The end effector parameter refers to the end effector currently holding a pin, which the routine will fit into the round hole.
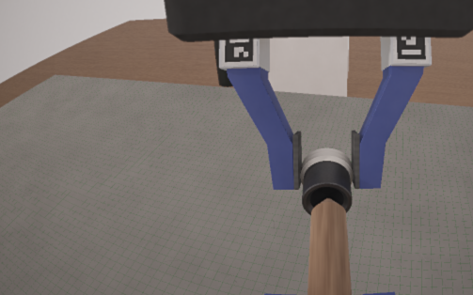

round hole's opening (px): [327, 202]
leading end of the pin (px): [328, 201]
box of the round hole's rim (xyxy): [309, 189, 344, 214]
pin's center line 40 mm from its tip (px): [329, 285]
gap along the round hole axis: 0.1 cm
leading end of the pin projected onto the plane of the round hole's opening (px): [328, 199]
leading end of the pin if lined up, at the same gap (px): [327, 204]
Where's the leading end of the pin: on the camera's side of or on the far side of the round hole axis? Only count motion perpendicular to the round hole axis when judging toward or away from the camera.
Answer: camera's side
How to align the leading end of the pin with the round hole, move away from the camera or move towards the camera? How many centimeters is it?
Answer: away, 0.1 cm
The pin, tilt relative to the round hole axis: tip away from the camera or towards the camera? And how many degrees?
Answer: 0°
